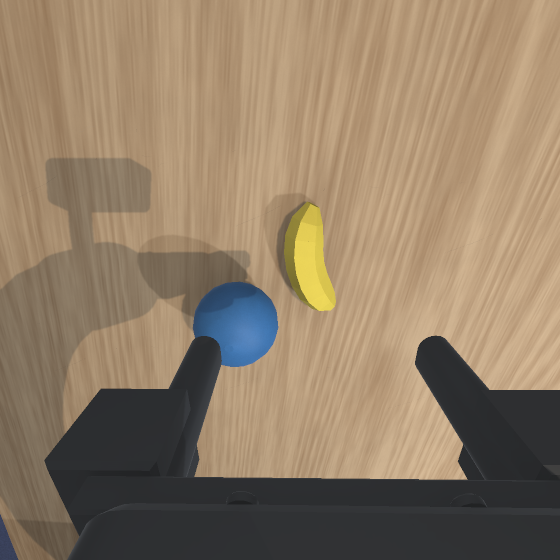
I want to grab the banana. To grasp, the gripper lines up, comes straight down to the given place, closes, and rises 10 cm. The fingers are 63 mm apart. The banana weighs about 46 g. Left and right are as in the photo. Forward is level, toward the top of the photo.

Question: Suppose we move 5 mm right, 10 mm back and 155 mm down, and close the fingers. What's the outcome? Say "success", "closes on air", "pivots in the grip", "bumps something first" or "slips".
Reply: success
